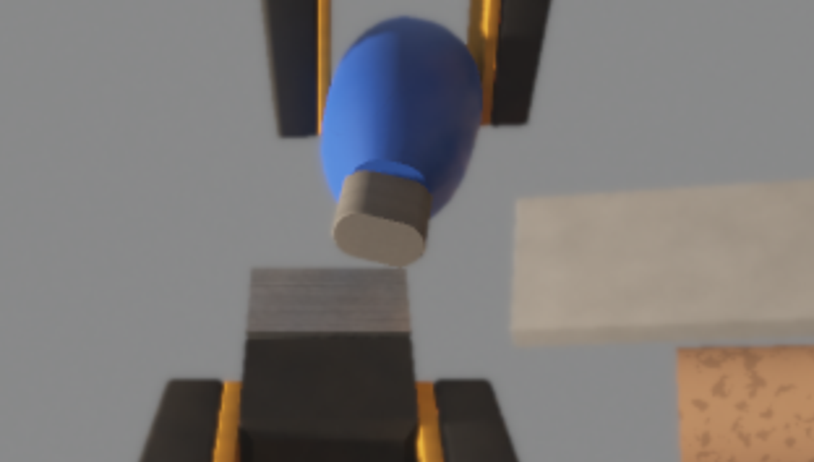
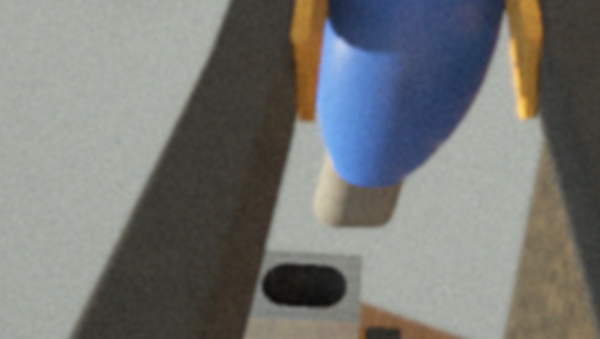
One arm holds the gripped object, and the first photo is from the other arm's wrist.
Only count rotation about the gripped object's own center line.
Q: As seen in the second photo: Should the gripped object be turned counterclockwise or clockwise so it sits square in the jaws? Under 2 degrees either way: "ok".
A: Clockwise
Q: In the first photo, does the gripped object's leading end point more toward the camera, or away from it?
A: Toward
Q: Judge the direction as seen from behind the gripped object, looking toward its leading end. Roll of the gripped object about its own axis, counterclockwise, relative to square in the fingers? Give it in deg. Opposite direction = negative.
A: +11
